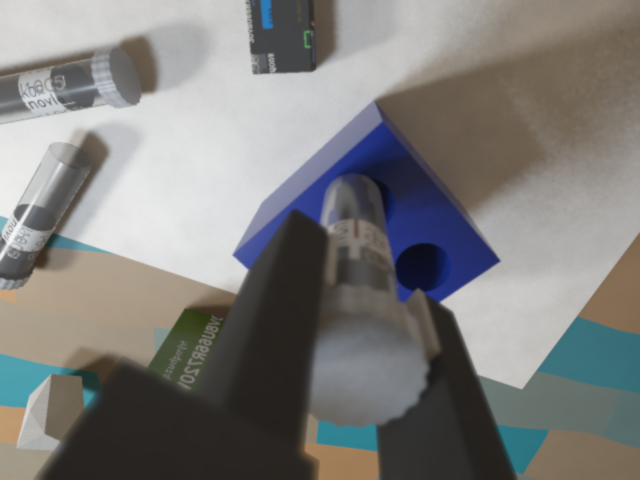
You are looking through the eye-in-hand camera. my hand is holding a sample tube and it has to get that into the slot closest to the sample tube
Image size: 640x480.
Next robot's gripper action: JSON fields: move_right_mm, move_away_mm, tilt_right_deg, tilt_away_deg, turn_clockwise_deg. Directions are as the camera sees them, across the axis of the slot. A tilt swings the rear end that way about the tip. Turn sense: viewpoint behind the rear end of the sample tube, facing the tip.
{"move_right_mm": 5.0, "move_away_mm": 4.4, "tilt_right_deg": 0, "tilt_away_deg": 0, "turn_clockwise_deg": 0}
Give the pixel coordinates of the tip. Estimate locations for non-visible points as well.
[352, 200]
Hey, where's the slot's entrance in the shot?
[365, 206]
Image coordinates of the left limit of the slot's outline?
[335, 207]
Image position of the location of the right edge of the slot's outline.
[395, 204]
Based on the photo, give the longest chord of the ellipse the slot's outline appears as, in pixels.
60
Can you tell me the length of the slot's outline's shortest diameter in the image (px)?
55
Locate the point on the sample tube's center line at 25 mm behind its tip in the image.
[352, 223]
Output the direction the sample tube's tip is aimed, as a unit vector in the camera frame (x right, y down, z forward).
[0.07, -0.41, 0.91]
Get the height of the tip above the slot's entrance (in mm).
4.2
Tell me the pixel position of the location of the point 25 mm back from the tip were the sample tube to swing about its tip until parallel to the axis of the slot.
[352, 224]
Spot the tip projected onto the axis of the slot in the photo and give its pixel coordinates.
[365, 209]
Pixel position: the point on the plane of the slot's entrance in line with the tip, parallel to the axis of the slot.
[352, 196]
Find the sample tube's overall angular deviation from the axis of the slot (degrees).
0
